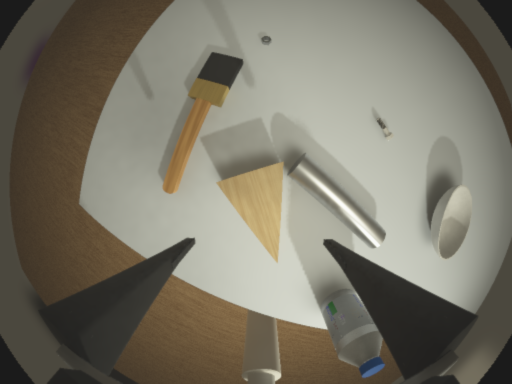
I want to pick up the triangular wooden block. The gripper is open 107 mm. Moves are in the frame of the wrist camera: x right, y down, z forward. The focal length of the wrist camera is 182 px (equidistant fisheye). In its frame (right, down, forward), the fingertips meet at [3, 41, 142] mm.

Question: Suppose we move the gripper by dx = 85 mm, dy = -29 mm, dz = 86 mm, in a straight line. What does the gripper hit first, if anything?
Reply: The solid steel rod
